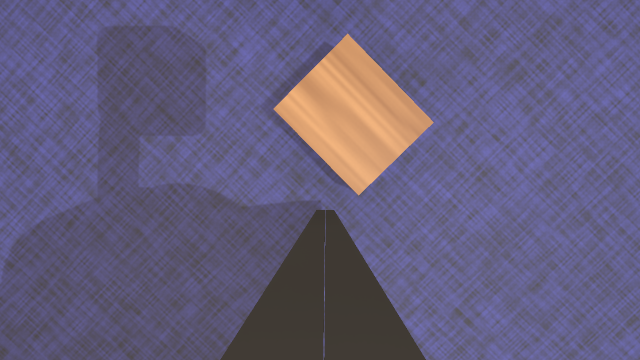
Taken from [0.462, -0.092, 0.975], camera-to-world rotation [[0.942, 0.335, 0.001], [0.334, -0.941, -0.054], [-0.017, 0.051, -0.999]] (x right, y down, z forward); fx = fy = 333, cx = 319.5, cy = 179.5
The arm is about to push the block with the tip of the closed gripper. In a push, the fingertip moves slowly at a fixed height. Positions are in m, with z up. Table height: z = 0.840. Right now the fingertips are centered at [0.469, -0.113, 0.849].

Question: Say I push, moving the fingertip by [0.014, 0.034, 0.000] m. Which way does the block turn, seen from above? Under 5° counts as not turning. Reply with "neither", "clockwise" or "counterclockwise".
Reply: counterclockwise
